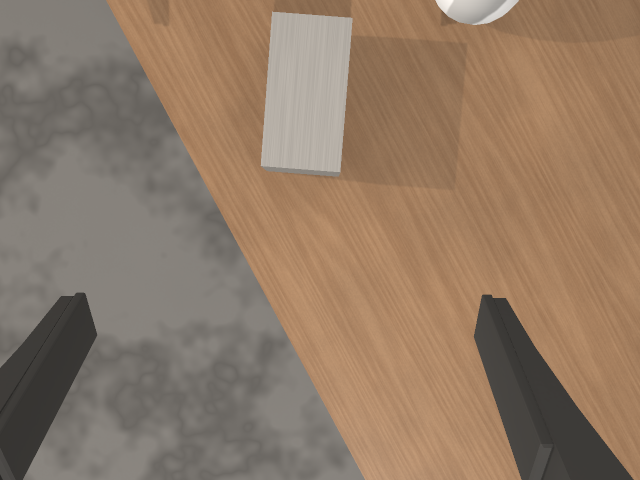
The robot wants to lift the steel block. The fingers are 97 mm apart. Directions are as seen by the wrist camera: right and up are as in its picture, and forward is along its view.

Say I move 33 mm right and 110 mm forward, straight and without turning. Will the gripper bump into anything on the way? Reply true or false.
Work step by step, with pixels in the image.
Path of the gripper's tip: (284, 314) to (372, 282)
Height above the table: 95 mm to -15 mm
After 97 mm, a finger hits the table at (479, 298).
Answer: true

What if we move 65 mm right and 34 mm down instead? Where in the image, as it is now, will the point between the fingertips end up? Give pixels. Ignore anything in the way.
(543, 448)

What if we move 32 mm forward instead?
(291, 301)

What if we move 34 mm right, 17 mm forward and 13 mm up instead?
(407, 258)

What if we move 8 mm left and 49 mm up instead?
(250, 118)
